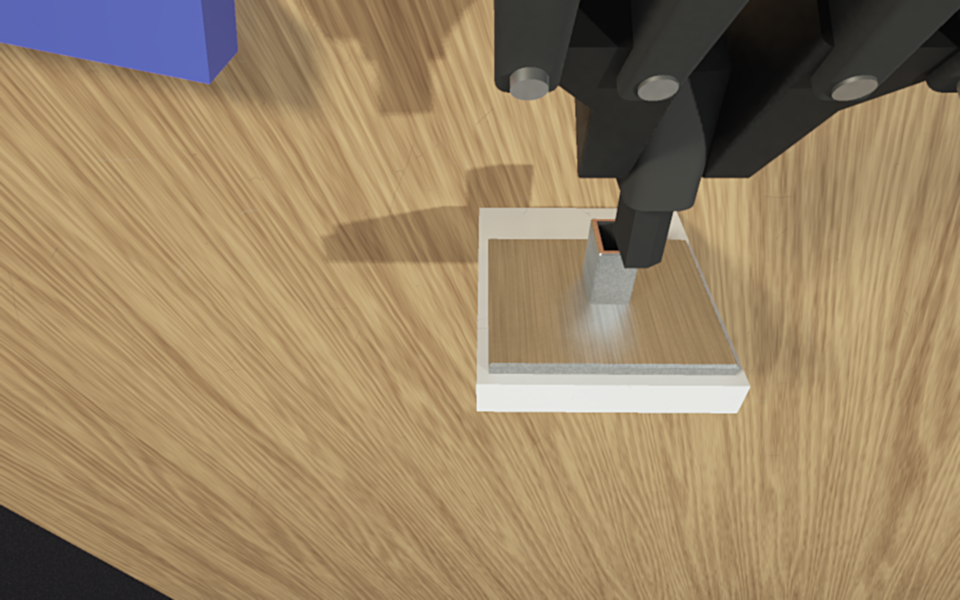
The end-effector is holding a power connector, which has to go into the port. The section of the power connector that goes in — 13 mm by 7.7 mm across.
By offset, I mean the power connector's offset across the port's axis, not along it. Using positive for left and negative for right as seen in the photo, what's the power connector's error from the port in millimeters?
-6 mm
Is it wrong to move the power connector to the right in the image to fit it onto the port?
Yes
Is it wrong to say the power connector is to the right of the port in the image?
No
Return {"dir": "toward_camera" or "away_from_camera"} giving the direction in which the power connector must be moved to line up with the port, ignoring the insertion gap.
{"dir": "away_from_camera"}
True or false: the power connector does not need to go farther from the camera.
False
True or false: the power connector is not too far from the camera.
True
